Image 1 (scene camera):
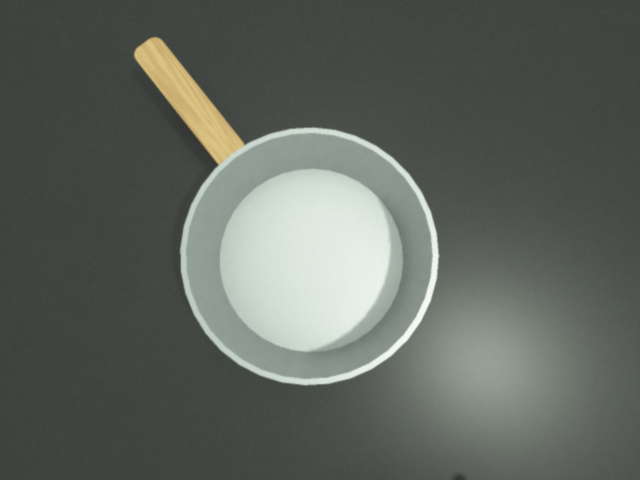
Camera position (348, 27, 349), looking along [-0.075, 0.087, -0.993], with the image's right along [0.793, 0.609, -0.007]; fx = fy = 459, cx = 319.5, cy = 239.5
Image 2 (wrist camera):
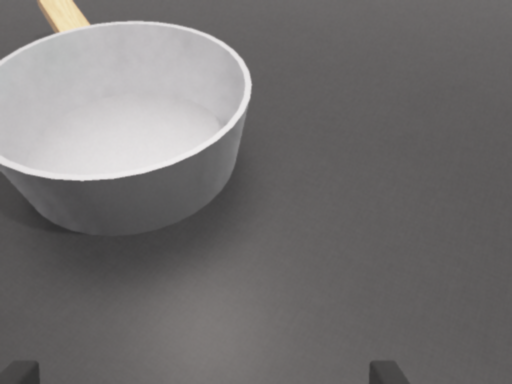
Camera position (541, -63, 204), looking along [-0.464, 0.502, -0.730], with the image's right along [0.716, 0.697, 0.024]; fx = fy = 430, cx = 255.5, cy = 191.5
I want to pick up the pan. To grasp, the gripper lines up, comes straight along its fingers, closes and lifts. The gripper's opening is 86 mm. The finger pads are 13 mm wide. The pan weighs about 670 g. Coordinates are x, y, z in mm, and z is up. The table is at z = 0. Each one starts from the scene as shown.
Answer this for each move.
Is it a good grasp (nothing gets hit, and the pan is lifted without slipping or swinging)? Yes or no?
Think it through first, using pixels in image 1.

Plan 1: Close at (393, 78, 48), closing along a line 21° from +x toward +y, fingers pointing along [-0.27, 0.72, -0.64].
Open fingertips: (361, 255) and (488, 293)
Their height above the table: 48 mm
Way in: clear.
The fingers overlap it by 21 mm from their tips.
Width at the pads: 5 mm
Once gripped, the pads press on it about 5° from head-on.
Weight: about 670 g
Center of mass: (305, 250)
That's more twist than the pads can resist.
Answer: No

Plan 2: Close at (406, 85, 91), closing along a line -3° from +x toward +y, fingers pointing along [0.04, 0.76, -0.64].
Open fingertips: (409, 224) and (530, 325)
Their height above the table: 91 mm
Way in: clear.
Between the pads: nothing. They close 38 mm to the side of it.
Answer: No
